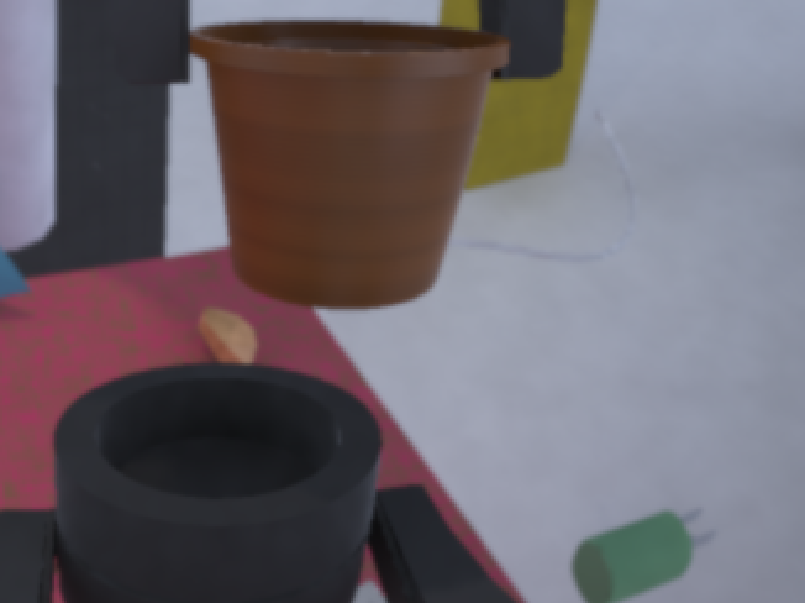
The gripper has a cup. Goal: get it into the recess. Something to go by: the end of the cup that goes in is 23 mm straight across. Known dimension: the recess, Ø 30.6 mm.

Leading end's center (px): [334, 266]
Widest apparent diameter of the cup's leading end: 207 px
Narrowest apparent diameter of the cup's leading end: 77 px
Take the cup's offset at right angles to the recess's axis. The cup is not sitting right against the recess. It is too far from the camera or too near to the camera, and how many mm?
Too near to the camera, by 5 mm.
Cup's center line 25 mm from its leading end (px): [349, 37]
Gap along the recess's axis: 24 mm
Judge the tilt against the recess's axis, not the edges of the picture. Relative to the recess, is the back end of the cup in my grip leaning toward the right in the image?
Yes
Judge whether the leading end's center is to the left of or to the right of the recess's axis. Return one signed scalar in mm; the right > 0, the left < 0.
13
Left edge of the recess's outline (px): [98, 422]
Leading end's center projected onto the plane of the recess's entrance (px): [319, 453]
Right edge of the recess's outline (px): [340, 433]
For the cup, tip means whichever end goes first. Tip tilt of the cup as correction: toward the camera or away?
As correction, the tip should be tilted 2.9° toward the camera.
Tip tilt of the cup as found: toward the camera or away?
As found, the tip is tilted 2.9° away from the camera.
